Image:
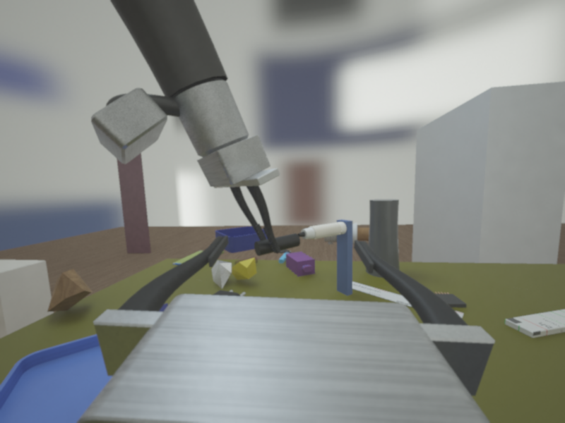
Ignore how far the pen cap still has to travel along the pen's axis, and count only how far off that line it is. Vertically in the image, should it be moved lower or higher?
Higher
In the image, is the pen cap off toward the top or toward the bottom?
Bottom
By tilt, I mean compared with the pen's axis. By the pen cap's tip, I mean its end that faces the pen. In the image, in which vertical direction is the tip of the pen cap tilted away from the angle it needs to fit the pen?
Up
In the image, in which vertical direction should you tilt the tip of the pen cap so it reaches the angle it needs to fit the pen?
Down
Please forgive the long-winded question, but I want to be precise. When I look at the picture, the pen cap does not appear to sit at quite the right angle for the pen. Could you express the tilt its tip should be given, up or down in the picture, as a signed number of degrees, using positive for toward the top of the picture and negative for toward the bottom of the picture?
-2°
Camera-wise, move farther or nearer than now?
Nearer
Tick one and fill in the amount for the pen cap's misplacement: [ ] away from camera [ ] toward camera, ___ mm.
Away from camera, 4.3 mm
